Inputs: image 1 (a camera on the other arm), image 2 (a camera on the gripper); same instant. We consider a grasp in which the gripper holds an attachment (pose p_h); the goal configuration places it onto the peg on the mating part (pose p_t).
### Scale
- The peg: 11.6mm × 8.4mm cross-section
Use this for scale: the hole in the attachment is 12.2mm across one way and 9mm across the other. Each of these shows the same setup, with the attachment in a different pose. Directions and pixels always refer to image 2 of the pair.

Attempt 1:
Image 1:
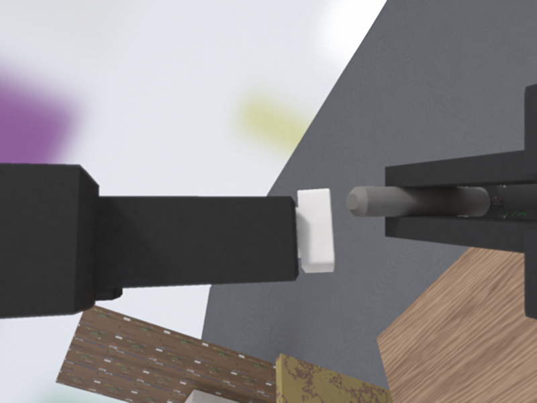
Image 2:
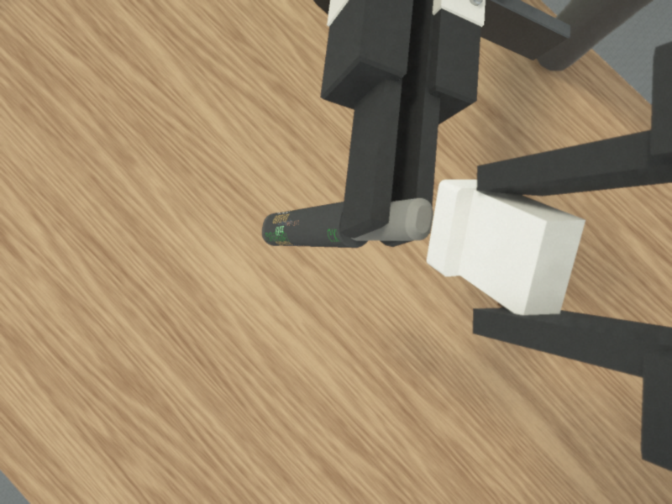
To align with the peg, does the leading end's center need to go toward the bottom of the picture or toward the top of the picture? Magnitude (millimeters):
up, 1 mm
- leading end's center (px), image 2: x=464, y=222
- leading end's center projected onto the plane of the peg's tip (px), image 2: x=450, y=222
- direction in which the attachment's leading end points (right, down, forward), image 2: [-0.37, -0.36, 0.86]
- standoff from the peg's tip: 6 mm

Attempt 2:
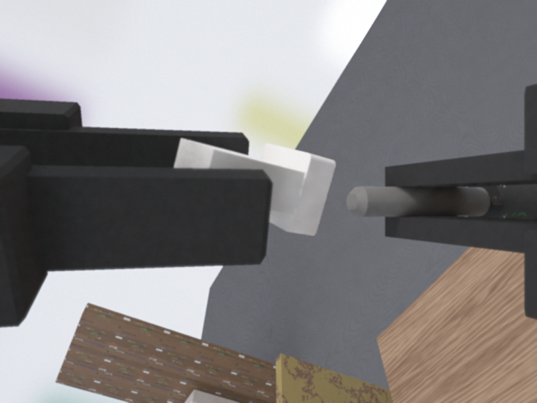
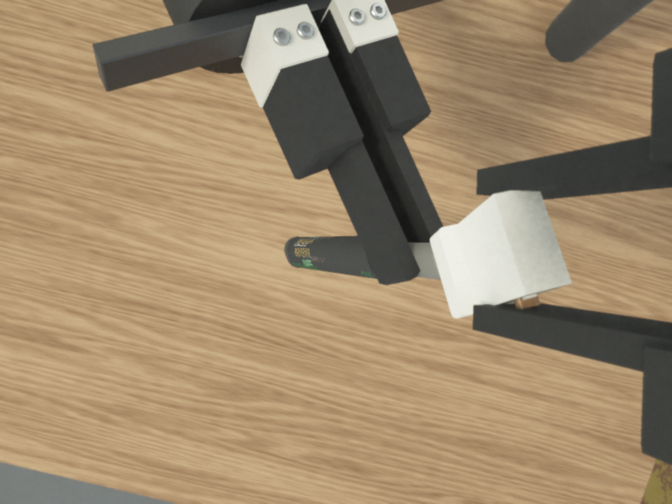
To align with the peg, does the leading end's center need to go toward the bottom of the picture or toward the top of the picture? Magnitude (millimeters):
up, 2 mm
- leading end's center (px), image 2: x=474, y=269
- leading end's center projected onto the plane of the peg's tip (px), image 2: x=442, y=267
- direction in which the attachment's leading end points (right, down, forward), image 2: [-0.11, 0.23, 0.97]
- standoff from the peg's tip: 15 mm

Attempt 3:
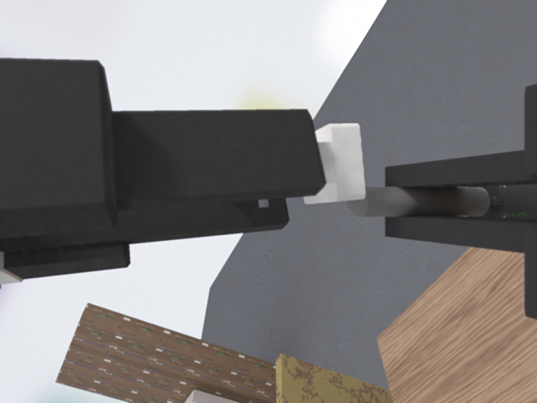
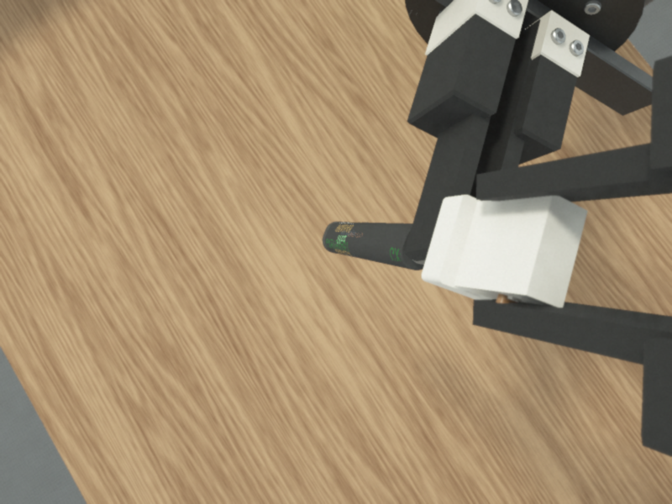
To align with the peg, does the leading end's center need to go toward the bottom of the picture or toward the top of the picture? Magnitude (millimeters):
down, 1 mm
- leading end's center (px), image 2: x=461, y=249
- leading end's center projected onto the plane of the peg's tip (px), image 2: x=457, y=248
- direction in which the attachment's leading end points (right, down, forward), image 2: [-0.40, -0.02, 0.92]
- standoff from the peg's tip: 2 mm

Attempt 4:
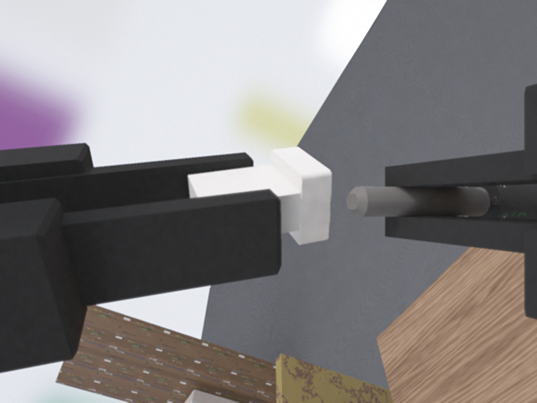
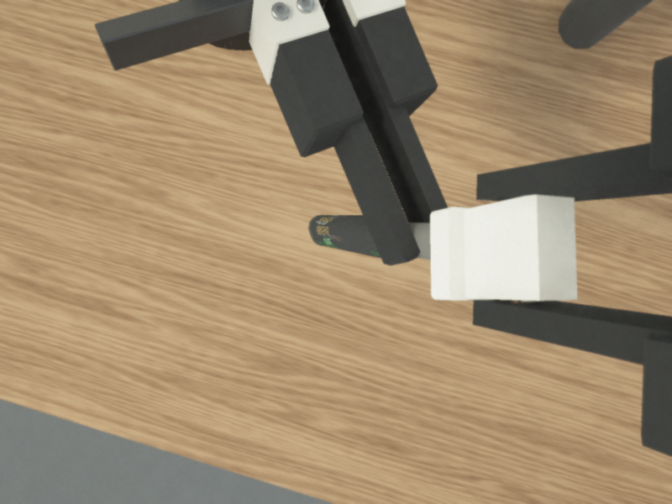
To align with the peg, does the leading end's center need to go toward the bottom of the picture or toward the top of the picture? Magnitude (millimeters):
up, 3 mm
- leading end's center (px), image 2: x=461, y=255
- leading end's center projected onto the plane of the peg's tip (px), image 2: x=441, y=253
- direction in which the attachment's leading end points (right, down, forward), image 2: [-0.39, 0.06, 0.92]
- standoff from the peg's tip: 11 mm

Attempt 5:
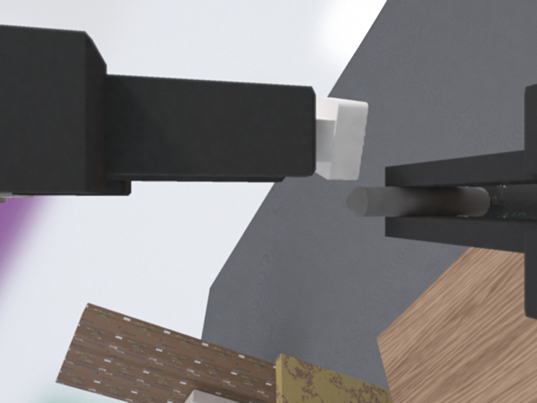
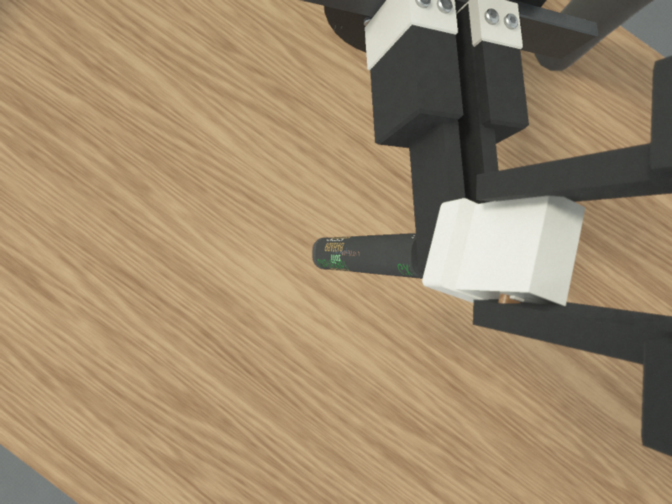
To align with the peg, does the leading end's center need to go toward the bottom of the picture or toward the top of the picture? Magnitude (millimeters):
down, 1 mm
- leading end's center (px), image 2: x=461, y=254
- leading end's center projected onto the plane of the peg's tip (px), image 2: x=456, y=253
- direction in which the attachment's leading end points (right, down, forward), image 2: [-0.40, 0.04, 0.92]
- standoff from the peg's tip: 2 mm
